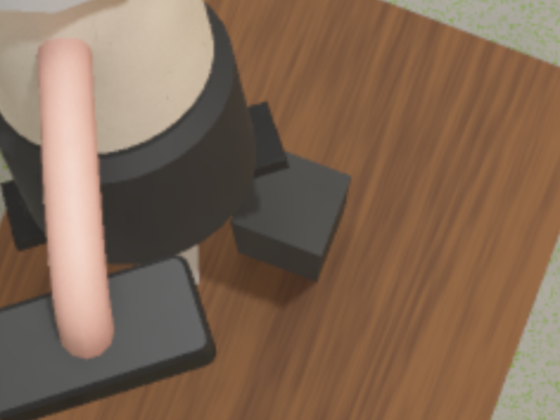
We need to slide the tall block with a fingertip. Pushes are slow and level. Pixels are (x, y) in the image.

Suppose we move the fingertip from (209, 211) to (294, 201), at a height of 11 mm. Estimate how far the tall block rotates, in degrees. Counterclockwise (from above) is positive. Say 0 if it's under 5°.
-41

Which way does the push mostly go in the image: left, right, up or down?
right
